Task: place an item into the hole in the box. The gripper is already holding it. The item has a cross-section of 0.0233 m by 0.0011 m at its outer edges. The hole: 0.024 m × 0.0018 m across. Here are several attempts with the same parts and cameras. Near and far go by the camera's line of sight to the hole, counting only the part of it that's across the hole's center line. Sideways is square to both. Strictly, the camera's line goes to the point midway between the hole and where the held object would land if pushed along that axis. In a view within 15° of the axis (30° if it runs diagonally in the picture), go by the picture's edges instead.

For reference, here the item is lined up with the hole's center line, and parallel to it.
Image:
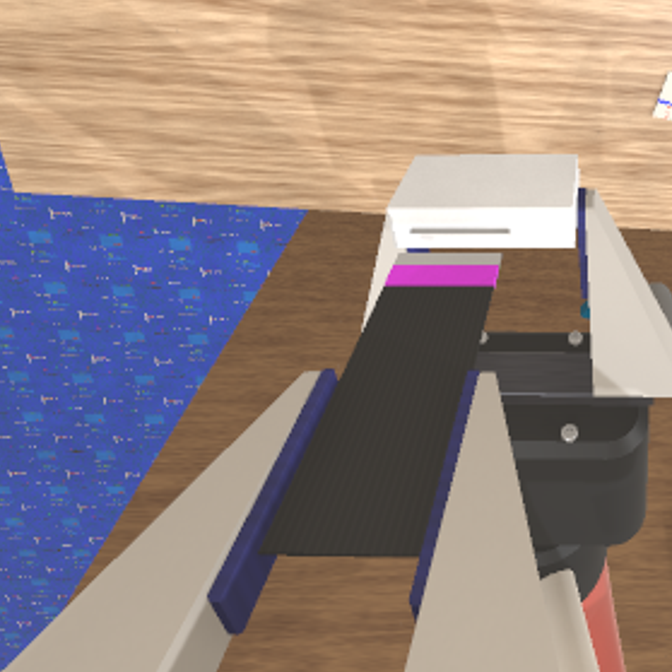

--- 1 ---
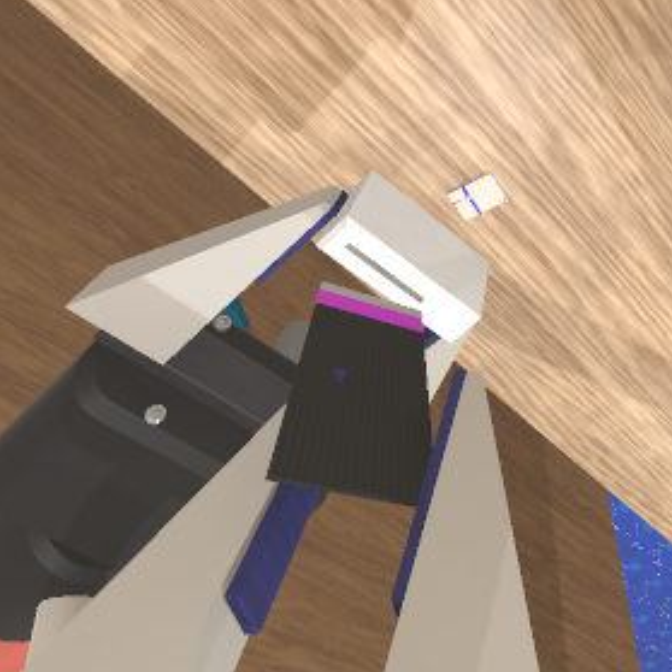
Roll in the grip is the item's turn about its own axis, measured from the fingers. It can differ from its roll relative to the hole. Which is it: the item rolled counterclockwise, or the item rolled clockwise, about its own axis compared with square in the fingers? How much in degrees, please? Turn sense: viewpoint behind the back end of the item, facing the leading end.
27 deg clockwise

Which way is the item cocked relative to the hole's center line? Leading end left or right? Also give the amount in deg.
7 deg left

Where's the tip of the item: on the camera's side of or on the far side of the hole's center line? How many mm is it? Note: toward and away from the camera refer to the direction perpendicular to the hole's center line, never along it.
2.2 mm to the camera's side

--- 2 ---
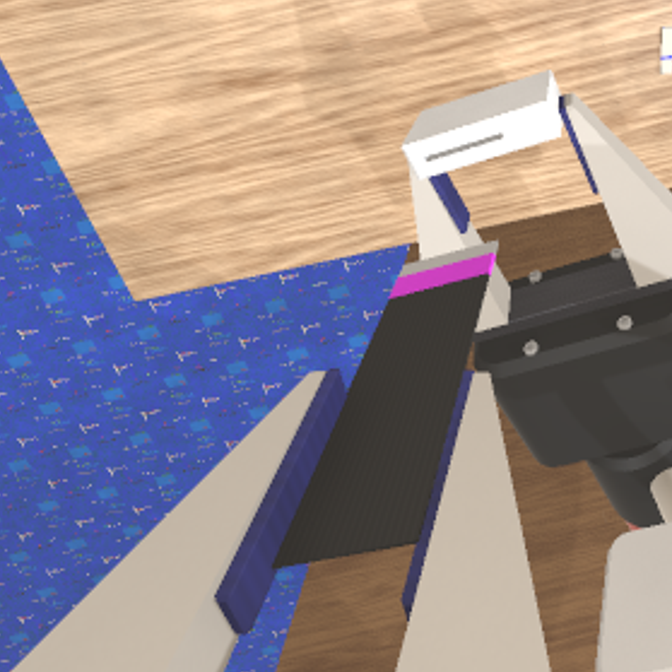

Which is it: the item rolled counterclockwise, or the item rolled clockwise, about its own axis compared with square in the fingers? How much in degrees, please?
18 deg counterclockwise

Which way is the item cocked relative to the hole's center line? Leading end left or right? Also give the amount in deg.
2 deg right

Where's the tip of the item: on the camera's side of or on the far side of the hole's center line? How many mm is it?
3.6 mm to the far side

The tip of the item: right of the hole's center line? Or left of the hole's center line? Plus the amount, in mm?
5.7 mm right

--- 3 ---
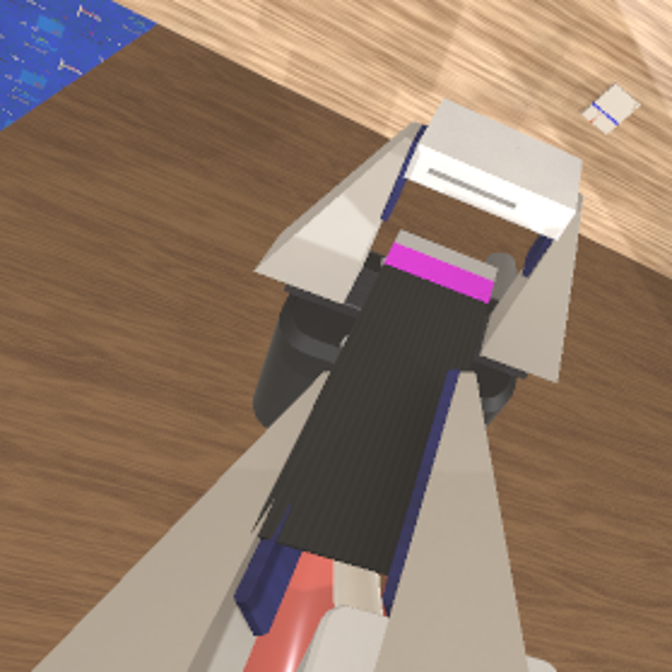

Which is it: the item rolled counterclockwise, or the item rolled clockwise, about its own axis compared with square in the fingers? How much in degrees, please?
28 deg clockwise

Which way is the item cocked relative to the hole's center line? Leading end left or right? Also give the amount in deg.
0 deg

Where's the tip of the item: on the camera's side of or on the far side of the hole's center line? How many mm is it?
0.0 mm

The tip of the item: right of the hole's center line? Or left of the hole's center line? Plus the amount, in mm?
0.0 mm

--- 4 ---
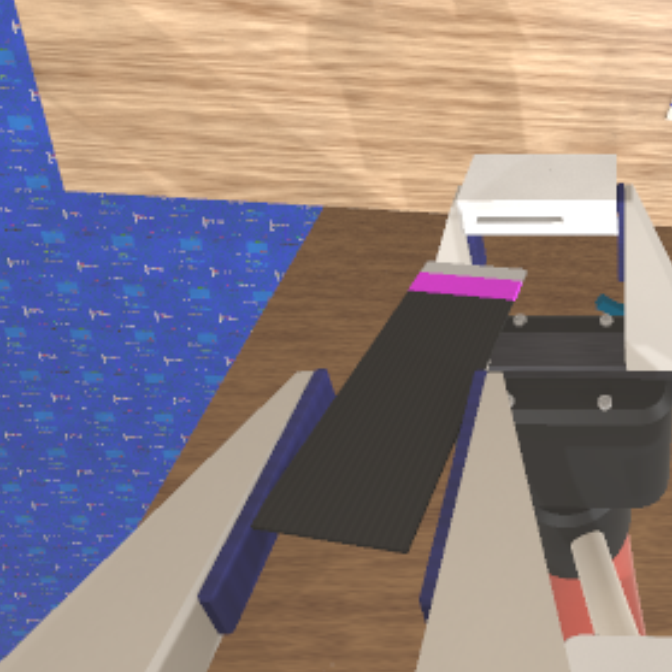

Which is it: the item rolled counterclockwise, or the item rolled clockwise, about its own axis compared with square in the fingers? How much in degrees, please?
0 deg

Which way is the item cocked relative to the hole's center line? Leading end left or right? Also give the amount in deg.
9 deg right

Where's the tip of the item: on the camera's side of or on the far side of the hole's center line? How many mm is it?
7.2 mm to the camera's side

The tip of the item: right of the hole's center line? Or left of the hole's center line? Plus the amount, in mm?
7.1 mm left

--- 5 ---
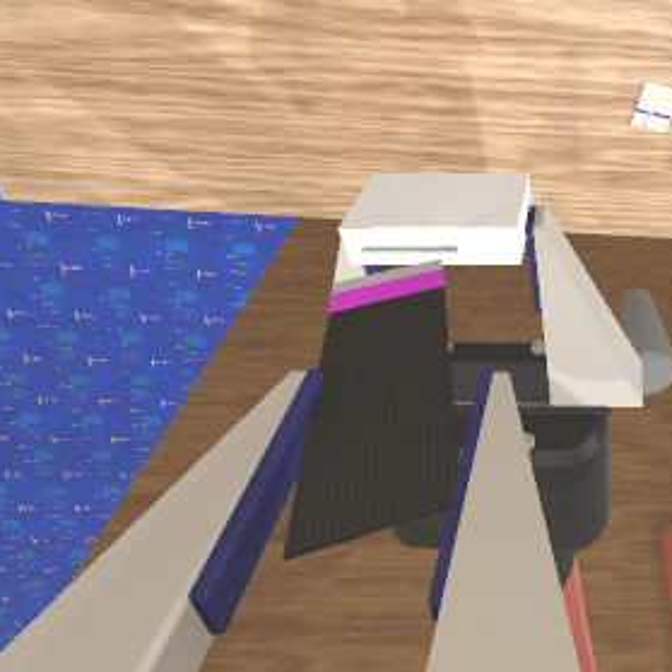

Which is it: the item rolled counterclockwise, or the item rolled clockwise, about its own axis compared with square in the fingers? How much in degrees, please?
3 deg counterclockwise

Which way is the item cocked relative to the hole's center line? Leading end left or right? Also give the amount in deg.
13 deg left

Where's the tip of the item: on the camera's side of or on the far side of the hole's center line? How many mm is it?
3.2 mm to the camera's side

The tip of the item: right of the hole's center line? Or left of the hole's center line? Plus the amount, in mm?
1.7 mm left

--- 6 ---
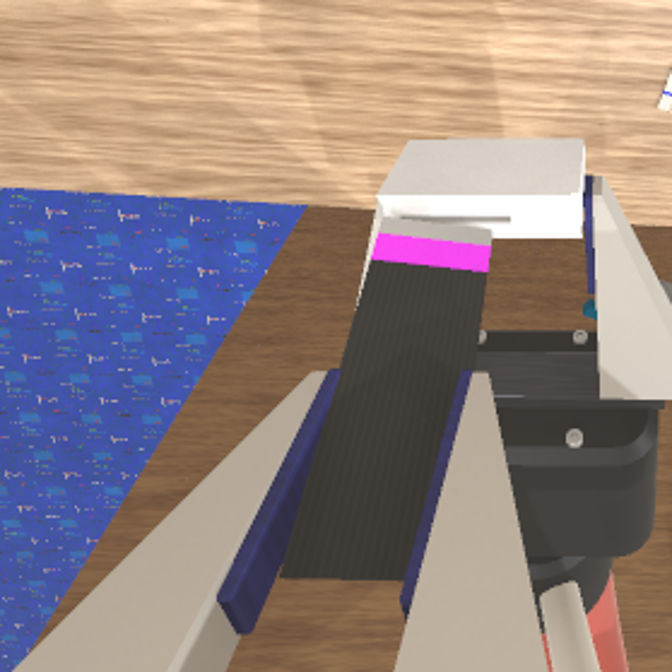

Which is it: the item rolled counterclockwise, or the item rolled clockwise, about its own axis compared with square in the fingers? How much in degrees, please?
16 deg clockwise

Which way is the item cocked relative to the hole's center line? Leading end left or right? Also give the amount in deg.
9 deg left

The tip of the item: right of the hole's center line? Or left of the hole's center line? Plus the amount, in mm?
3.0 mm left

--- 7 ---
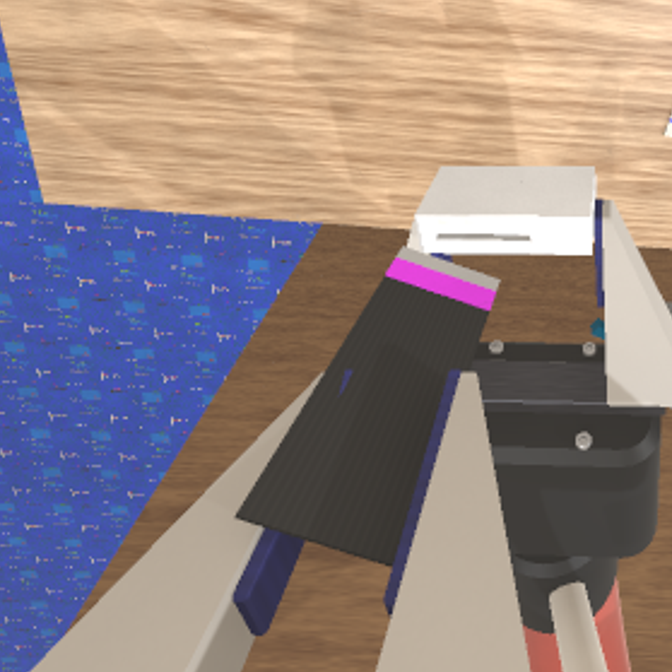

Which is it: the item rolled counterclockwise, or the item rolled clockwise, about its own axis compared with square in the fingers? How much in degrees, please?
21 deg clockwise

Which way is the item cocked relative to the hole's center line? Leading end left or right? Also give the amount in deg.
3 deg right

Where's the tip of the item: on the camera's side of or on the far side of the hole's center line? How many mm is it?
1.3 mm to the camera's side

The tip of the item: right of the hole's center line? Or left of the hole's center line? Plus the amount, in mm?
4.7 mm left
